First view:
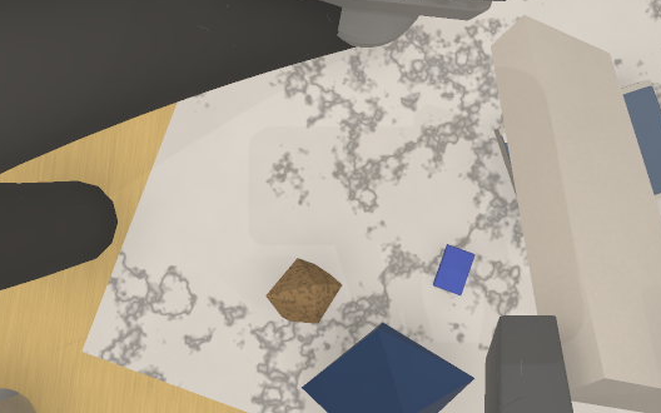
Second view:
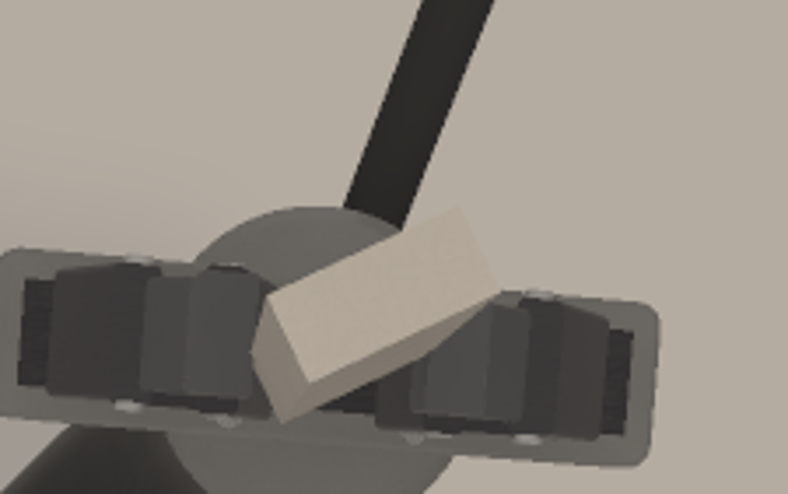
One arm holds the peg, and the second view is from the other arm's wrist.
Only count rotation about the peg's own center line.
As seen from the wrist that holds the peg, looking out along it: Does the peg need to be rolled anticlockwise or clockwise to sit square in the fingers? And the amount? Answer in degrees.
Anticlockwise, 30.3 degrees
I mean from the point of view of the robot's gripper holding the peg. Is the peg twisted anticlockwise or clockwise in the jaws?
Clockwise
